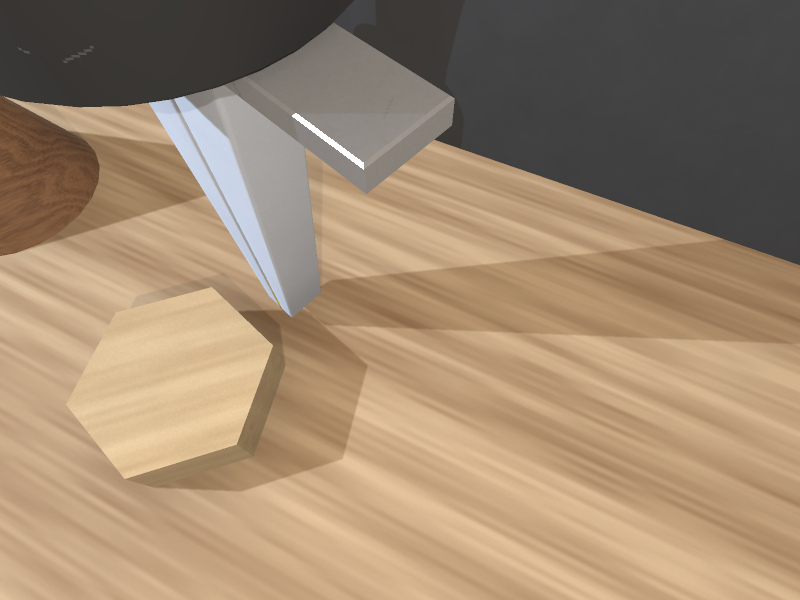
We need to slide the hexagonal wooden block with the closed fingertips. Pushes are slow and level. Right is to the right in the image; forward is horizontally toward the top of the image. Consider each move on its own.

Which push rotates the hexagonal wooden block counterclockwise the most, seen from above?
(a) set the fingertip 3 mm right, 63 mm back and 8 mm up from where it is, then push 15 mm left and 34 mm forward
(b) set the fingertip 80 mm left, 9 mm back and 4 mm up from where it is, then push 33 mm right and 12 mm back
(a)

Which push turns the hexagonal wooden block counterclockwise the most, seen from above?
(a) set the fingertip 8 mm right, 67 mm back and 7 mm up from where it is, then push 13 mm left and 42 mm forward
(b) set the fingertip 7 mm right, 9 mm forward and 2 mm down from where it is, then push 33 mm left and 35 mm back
(a)

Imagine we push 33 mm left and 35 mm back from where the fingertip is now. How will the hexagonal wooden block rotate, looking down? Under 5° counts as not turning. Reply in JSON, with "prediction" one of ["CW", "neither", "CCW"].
{"prediction": "neither"}

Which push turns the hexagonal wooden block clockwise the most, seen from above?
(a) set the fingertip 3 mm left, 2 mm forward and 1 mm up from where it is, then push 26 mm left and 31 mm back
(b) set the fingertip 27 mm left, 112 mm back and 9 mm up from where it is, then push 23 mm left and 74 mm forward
(b)

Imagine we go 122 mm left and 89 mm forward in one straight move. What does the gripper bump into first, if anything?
The cone

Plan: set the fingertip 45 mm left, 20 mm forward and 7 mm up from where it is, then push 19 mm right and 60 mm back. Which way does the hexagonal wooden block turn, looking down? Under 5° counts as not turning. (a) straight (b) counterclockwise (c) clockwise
c

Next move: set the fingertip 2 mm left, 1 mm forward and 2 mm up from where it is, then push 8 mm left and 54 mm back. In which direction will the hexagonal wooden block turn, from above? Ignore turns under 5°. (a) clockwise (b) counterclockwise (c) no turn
a

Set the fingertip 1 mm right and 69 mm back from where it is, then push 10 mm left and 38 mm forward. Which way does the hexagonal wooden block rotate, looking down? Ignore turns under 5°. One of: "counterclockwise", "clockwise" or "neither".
counterclockwise

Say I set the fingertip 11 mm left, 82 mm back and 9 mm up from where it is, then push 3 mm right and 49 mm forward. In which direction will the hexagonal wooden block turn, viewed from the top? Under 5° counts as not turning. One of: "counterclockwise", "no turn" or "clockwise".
counterclockwise

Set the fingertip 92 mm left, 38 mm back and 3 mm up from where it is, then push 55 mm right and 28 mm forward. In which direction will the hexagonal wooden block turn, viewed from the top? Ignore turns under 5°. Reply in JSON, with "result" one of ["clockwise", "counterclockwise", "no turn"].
{"result": "clockwise"}

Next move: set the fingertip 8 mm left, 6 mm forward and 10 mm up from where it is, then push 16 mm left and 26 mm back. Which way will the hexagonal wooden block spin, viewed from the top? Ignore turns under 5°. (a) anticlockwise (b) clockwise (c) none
c

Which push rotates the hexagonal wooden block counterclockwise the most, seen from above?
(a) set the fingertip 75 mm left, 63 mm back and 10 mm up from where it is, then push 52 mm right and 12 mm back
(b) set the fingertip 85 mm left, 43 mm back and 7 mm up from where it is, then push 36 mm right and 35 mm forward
(a)
